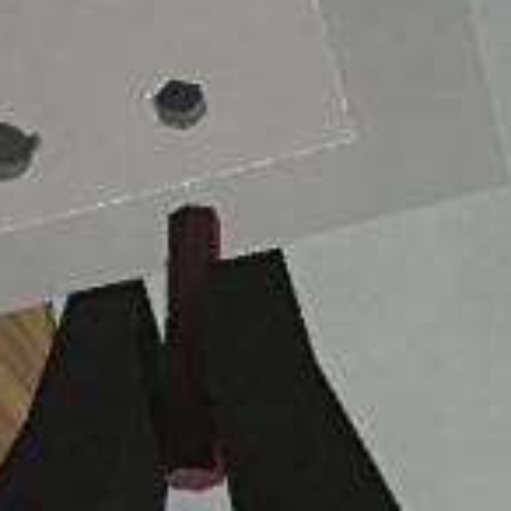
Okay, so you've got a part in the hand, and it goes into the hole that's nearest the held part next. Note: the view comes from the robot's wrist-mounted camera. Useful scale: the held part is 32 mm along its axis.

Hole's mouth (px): [178, 103]
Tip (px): [194, 218]
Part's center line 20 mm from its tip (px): [193, 368]
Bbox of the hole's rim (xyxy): [152, 80, 204, 127]
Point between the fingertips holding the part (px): [188, 318]
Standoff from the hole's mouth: 19.1 mm
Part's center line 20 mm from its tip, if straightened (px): [193, 316]
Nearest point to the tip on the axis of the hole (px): [175, 169]
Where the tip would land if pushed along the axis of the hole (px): [195, 147]
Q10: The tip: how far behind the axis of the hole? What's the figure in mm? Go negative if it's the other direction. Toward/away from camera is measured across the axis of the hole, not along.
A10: 7.0
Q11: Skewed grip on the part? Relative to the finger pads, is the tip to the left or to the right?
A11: Right
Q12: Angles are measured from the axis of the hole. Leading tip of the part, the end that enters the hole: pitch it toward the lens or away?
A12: Away
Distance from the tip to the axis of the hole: 7.5 mm
